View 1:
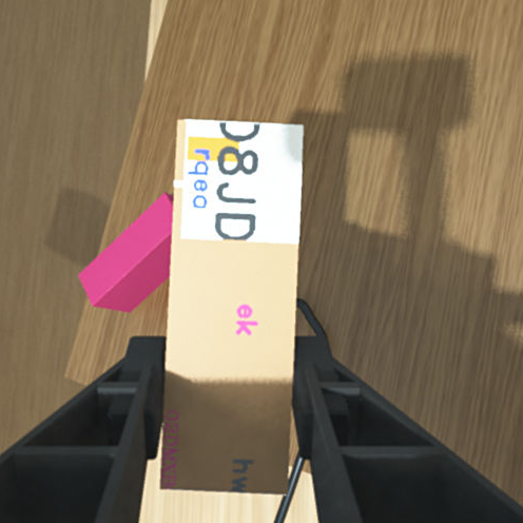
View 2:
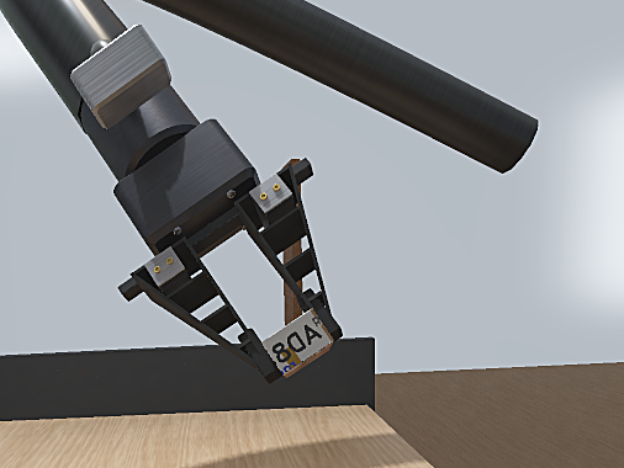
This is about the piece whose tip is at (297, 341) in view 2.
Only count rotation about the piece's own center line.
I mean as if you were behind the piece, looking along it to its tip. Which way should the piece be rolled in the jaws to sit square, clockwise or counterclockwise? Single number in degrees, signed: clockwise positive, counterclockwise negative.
0
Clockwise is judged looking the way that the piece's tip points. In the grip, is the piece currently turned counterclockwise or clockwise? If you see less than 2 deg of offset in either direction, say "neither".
neither
